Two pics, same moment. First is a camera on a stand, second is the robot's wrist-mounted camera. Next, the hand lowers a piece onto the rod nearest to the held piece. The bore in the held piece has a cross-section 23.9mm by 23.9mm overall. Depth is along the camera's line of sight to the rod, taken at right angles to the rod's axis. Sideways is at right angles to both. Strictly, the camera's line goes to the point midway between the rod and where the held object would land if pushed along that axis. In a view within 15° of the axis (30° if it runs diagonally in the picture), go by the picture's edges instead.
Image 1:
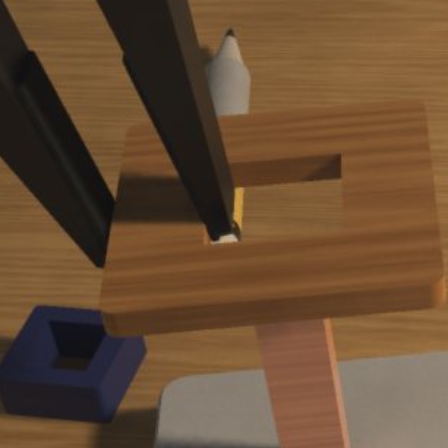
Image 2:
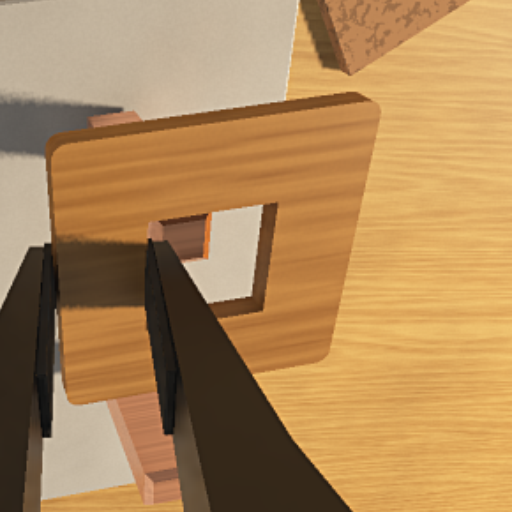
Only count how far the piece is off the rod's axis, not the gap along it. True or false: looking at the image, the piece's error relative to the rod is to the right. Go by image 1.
True
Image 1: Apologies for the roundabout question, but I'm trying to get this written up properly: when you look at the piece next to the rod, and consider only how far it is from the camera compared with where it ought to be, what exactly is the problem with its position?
It's too far from the camera
